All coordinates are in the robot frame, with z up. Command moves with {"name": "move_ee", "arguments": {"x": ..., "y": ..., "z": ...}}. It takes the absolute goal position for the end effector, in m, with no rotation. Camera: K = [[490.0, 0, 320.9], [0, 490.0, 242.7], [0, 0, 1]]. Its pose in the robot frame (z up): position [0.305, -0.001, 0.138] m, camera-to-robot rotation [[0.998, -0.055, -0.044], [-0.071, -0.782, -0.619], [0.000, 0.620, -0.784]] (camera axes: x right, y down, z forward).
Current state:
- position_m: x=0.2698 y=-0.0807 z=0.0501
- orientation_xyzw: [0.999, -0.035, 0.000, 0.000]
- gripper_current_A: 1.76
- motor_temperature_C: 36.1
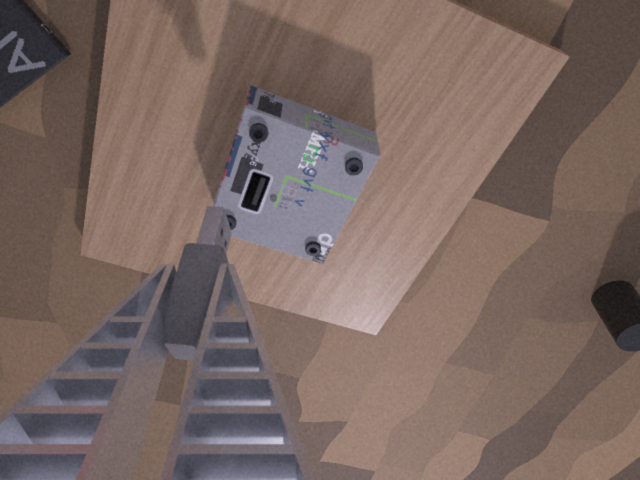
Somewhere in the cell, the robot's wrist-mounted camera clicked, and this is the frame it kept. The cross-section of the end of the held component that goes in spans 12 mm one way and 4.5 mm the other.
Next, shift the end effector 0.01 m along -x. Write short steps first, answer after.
Now at x=0.2698 y=-0.0807 z=0.0501
Move by x=-0.0100 y=0.0000 z=0.0000
x: 0.2698 - 0.0100 = 0.2598
y: -0.0807 + 0.0000 = -0.0807
z: 0.0501 + 0.0000 = 0.0501
Answer: {"name": "move_ee", "arguments": {"x": 0.2598, "y": -0.0807, "z": 0.0501}}
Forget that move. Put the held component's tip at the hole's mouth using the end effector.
{"name": "move_ee", "arguments": {"x": 0.2780, "y": -0.0804, "z": 0.0379}}
